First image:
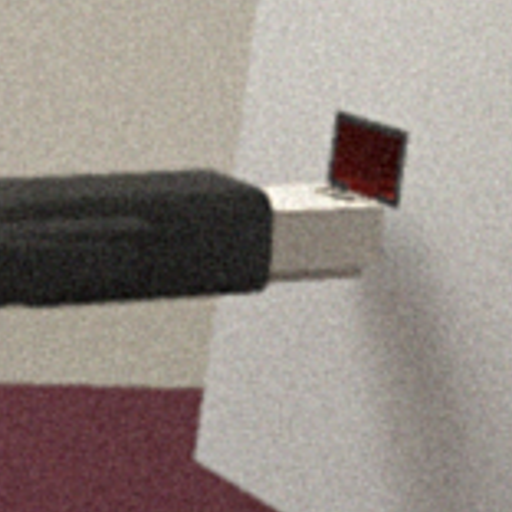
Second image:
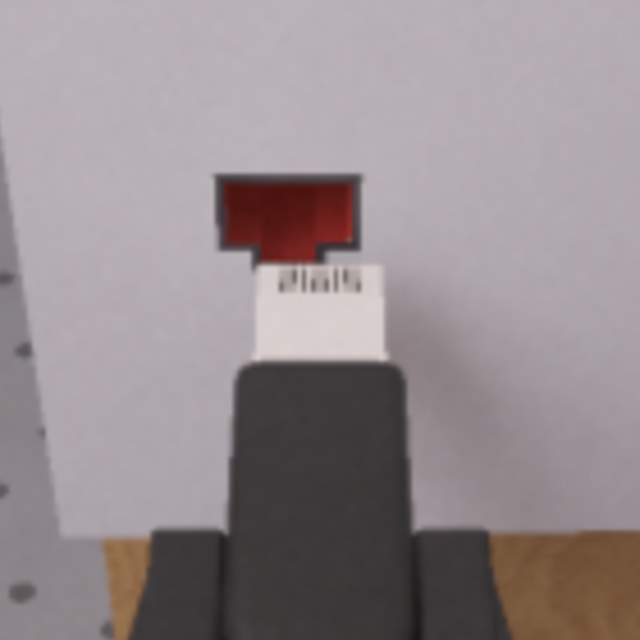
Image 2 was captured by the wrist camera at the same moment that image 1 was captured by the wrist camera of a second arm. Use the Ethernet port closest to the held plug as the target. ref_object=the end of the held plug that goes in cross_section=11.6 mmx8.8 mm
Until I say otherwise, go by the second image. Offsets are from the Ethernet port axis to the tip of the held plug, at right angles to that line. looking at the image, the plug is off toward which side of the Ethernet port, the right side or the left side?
the right side
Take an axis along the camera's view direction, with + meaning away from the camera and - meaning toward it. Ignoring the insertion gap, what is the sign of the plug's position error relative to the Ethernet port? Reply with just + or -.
+
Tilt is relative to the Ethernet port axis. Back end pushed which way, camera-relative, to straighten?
Toward the camera.
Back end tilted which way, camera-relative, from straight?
Away from the camera.
